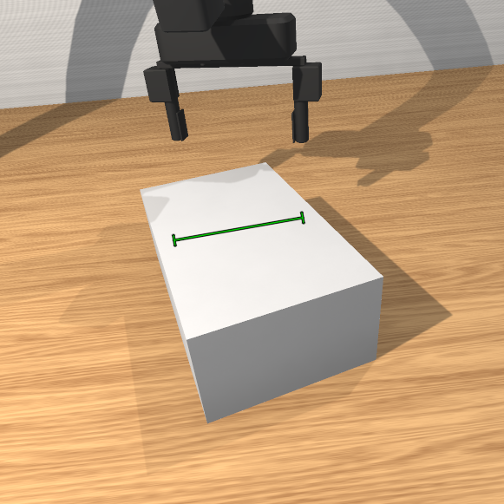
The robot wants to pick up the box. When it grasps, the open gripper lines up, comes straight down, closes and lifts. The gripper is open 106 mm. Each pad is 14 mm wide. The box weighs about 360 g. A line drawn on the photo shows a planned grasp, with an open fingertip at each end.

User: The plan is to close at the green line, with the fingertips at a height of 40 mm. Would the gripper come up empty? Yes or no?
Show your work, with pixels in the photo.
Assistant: Open fingertips: (174, 240) and (302, 217)
Way in: a finger hits the box at (165, 214).
Answer: Yes
